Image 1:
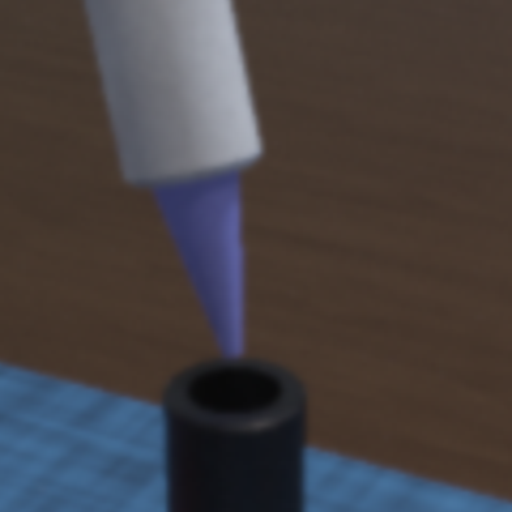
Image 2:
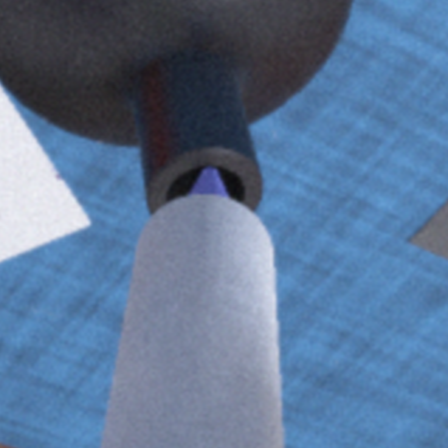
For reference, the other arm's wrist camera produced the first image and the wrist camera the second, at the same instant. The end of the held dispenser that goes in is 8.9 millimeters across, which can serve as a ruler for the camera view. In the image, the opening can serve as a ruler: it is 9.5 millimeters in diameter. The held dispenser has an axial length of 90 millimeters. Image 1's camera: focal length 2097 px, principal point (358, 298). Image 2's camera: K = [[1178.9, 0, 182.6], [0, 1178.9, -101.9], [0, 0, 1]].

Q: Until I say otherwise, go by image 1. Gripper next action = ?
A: Swing the held dispenser's rear end 11.0 degrees to the right and 18.2 degrees nearer to the camera, pivoting on its leading end. Shift the held dispenser 5 mm nearer to the camera. Then push it straight in.
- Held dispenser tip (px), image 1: (233, 355)
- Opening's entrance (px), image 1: (234, 390)
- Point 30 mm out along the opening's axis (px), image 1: (230, 107)
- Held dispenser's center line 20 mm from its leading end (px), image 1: (191, 159)
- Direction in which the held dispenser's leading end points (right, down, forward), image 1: [0.20, 0.97, 0.17]
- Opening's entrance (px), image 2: (205, 195)
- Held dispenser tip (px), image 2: (209, 175)
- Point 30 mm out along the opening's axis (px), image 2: (249, 416)
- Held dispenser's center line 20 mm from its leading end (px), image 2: (204, 260)
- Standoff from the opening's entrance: 1 mm
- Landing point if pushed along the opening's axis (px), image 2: (208, 166)
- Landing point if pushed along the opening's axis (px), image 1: (233, 367)
